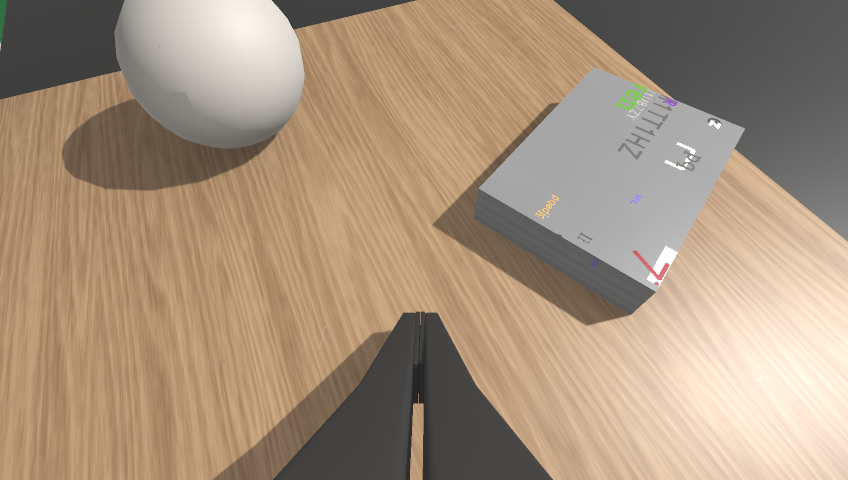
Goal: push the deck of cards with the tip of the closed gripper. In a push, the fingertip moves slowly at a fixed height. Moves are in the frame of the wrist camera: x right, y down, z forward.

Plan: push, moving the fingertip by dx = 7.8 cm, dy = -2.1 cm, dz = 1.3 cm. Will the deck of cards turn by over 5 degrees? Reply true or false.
true
